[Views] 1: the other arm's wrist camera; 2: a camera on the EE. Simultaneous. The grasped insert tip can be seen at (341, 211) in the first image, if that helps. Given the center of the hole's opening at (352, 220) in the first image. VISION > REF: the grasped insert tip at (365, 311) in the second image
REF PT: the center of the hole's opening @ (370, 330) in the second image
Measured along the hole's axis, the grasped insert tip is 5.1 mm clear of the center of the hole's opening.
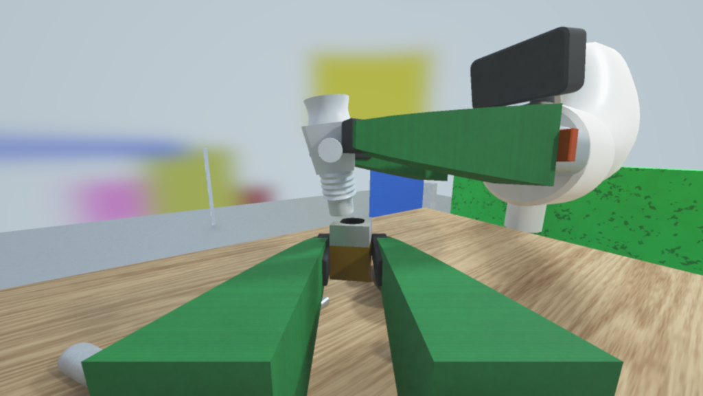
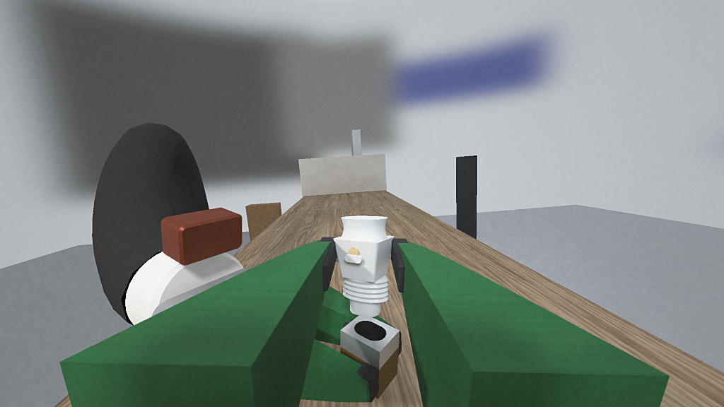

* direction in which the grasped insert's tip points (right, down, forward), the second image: [0.01, 1.00, 0.05]
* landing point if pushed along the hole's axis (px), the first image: (341, 223)
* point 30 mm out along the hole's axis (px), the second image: (371, 270)
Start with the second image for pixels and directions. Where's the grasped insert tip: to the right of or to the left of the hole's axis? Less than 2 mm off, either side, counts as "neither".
left
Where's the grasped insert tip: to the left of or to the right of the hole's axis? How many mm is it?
2.6 mm left
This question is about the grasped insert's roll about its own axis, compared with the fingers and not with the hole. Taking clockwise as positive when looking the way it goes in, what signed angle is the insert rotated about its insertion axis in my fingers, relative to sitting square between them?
29°
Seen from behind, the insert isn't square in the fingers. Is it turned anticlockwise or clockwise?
clockwise
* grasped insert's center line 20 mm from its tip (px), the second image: (364, 270)
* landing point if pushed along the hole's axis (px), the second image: (364, 320)
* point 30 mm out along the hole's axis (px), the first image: (353, 154)
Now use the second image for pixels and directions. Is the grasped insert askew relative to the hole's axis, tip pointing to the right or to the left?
right
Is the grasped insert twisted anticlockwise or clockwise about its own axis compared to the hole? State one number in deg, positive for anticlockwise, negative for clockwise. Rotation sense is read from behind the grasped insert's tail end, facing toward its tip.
8
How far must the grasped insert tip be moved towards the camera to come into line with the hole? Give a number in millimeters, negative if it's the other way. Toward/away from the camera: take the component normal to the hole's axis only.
6.8
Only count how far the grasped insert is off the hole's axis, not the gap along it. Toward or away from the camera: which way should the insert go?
Toward the camera
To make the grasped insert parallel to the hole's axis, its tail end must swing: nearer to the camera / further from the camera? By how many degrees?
10° nearer
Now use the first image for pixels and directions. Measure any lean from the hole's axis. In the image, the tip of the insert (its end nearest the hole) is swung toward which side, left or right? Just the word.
right
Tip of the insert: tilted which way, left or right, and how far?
8° to the right
